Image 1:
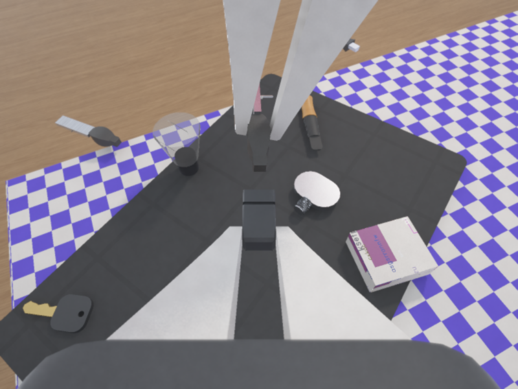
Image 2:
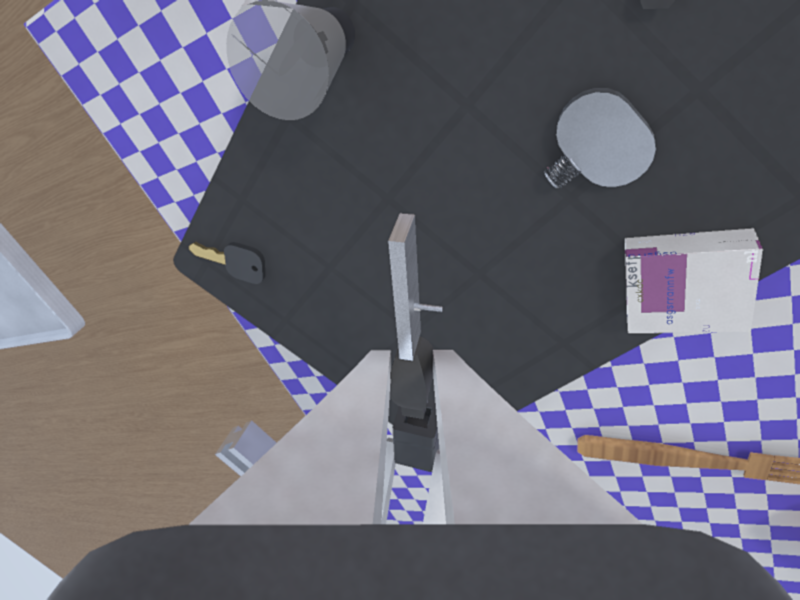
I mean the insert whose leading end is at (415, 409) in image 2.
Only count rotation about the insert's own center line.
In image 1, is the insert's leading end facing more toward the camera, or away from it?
toward
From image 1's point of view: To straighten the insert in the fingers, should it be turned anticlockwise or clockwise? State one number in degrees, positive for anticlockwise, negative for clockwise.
-13
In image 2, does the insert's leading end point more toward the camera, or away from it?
away
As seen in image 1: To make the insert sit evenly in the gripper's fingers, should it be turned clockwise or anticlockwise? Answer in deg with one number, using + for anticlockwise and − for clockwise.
-13
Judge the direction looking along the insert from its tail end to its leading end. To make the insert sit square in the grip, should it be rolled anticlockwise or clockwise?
anticlockwise
